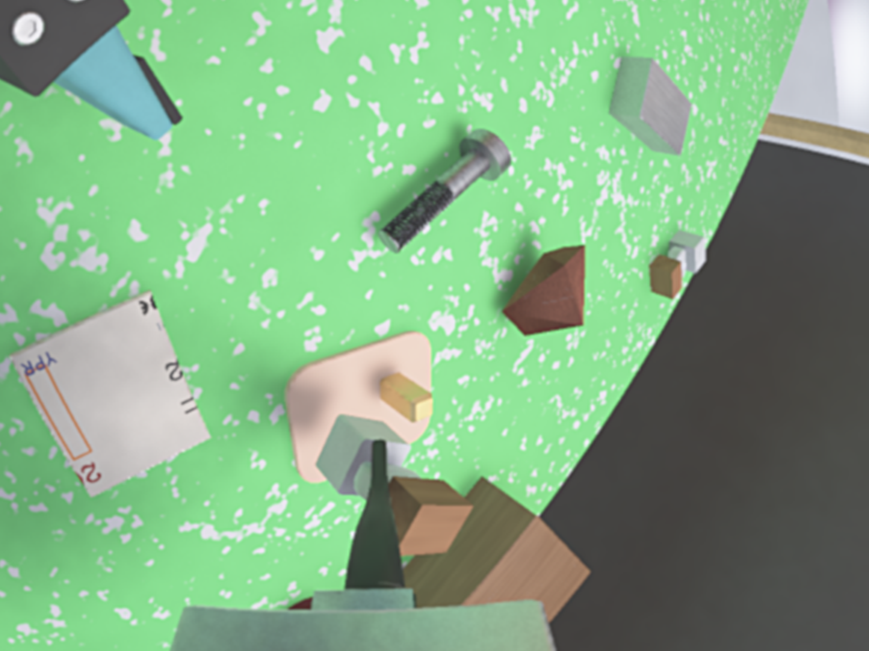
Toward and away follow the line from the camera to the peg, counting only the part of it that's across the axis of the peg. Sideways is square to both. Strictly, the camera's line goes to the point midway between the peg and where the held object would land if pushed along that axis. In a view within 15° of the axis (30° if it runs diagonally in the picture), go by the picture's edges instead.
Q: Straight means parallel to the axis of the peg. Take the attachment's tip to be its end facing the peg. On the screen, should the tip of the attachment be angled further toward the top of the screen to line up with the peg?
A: No
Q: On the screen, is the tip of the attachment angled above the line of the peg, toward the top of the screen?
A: Yes
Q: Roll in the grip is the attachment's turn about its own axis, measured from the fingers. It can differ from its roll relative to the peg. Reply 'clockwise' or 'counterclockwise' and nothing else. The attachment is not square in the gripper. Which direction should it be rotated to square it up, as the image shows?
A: counterclockwise
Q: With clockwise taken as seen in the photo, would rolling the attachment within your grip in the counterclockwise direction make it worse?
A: No
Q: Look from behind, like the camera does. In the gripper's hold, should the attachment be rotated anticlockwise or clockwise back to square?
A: It should be rotated anticlockwise by 31 degrees.
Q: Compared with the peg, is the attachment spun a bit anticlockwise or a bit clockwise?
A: clockwise
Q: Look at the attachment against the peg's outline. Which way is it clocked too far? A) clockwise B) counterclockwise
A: A
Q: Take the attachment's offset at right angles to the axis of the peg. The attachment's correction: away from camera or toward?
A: Away from the camera.
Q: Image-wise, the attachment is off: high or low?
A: Low
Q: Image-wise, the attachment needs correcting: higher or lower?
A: Higher
